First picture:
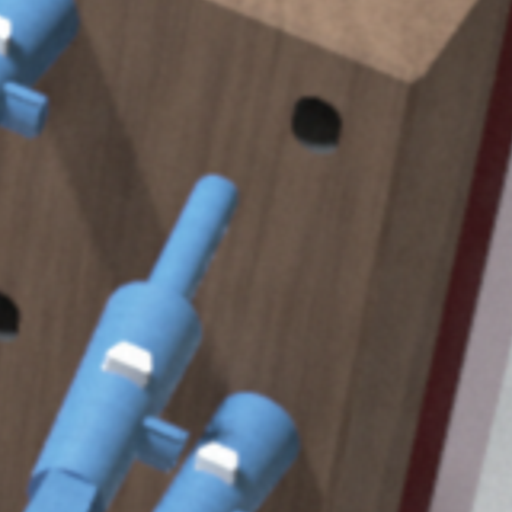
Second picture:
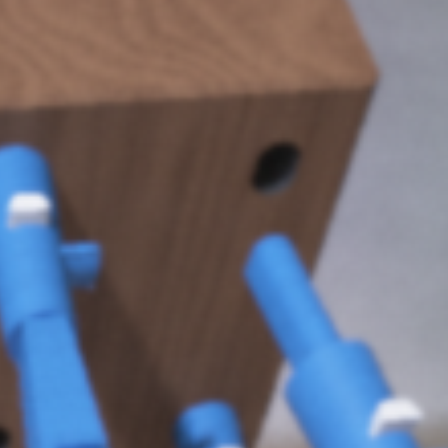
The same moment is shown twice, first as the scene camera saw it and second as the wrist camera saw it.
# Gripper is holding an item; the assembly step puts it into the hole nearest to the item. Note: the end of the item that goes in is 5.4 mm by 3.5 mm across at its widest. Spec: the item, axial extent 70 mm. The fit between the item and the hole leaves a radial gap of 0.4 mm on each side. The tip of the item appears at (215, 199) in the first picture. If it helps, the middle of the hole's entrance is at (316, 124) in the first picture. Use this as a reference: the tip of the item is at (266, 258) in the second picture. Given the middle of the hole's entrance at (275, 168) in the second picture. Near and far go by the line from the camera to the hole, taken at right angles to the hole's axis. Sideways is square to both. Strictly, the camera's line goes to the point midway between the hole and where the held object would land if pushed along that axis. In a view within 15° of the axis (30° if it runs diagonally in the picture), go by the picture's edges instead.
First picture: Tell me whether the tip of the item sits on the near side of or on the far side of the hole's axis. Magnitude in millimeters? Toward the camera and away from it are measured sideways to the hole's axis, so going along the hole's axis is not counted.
2 mm to the far side
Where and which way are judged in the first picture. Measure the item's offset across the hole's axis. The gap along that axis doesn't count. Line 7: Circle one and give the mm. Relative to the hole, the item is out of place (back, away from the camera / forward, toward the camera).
Back, away from the camera, 2 mm
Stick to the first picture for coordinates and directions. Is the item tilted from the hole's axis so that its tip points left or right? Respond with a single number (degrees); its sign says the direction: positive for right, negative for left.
-7
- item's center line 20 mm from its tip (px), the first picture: (130, 370)
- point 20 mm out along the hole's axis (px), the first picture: (204, 279)
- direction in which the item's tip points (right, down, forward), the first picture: [0.42, -0.68, 0.60]
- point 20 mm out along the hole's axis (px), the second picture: (331, 321)
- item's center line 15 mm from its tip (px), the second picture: (330, 380)
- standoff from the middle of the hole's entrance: 11 mm
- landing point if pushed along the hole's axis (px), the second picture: (239, 177)
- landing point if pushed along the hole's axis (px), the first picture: (277, 115)
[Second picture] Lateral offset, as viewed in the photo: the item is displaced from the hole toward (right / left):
Left
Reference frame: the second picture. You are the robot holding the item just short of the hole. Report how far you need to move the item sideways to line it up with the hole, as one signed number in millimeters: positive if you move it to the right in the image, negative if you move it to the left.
+3 mm
